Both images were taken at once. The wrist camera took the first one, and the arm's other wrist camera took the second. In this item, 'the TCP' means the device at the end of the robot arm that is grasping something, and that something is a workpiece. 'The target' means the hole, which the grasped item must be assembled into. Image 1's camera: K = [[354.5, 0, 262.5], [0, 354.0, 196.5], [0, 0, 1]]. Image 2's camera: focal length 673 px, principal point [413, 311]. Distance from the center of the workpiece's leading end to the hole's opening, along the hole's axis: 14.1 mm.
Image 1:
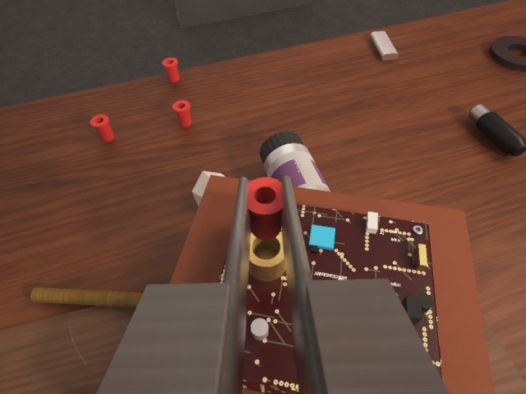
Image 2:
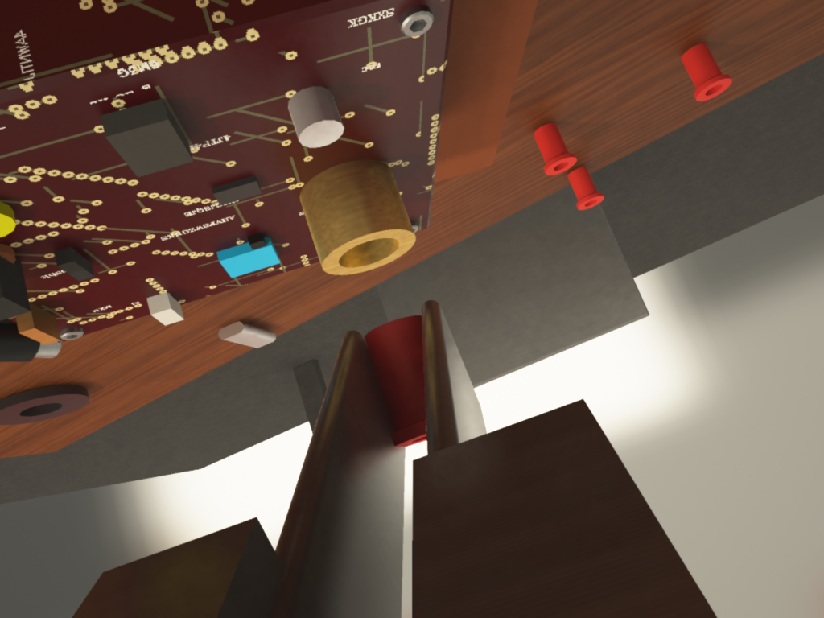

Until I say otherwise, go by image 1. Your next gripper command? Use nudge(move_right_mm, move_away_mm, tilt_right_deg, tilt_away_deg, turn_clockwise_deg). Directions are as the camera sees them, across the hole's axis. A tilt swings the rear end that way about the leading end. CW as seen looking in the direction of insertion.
nudge(-0.1, 0.0, 0, 0, 0)
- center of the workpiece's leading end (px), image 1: [265, 227]
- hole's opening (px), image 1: [266, 246]
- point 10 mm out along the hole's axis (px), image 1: [265, 233]
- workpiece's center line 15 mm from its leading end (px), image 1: [265, 202]
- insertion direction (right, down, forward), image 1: [0.02, 0.60, 0.80]
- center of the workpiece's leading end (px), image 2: [394, 328]
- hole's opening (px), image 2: [369, 253]
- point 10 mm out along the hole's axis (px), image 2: [387, 305]
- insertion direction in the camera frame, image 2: [-0.32, -0.91, 0.25]
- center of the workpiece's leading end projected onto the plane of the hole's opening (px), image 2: [368, 253]
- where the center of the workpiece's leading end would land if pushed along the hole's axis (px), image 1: [266, 246]
